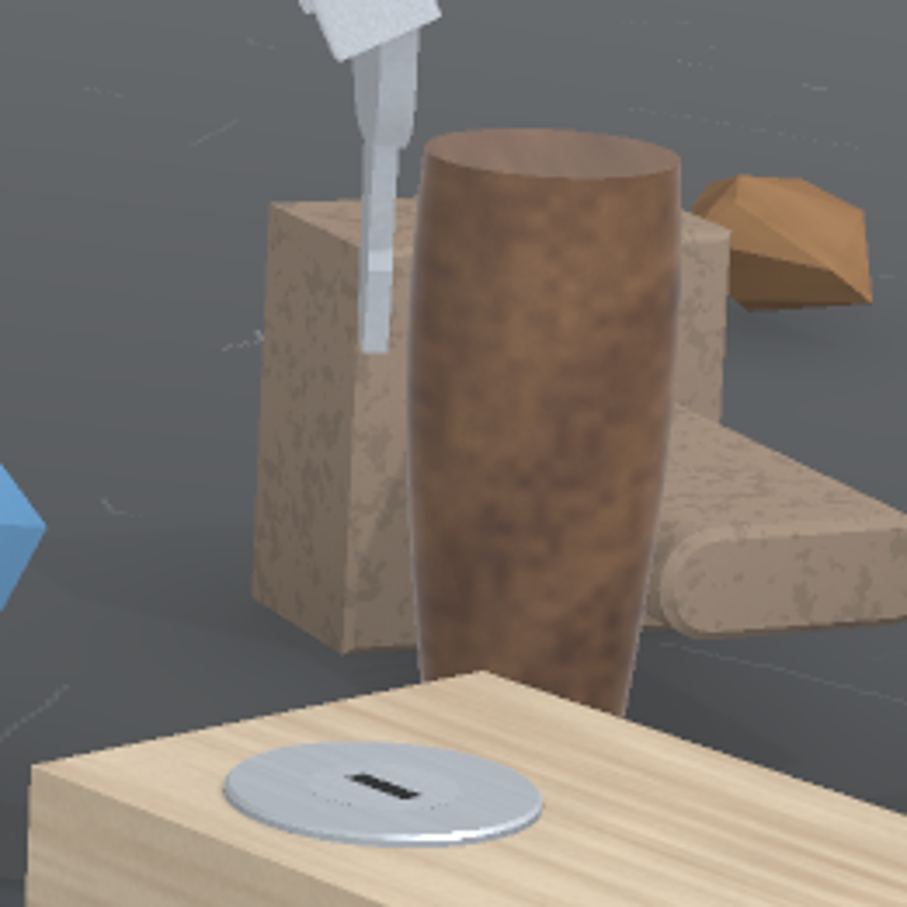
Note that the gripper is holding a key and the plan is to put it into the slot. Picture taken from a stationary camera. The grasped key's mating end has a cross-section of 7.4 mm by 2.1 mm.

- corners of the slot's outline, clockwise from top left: [343, 777], [363, 773], [424, 795], [403, 800]
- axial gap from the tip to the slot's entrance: 40.1 mm
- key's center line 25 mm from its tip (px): [383, 65]

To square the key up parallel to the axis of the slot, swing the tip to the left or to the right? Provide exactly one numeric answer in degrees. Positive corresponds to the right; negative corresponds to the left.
-1
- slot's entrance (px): [383, 786]

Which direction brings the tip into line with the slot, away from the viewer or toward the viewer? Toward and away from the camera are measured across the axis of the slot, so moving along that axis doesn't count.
away

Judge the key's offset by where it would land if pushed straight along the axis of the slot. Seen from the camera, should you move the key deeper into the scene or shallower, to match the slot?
Deeper
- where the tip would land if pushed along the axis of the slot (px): [352, 801]
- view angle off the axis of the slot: 73°

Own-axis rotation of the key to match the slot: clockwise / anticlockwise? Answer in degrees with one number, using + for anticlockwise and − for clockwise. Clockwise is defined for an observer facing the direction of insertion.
37
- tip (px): [373, 349]
